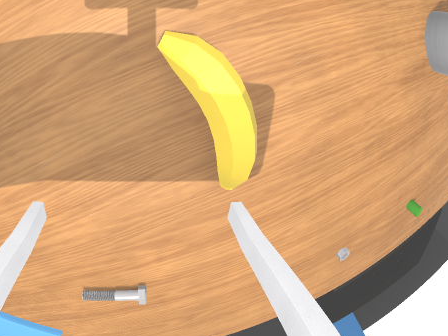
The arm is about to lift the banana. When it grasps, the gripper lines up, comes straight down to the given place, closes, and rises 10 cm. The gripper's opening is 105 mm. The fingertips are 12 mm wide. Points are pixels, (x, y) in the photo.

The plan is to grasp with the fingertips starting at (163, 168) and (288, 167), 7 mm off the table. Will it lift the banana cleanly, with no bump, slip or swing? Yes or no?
Yes
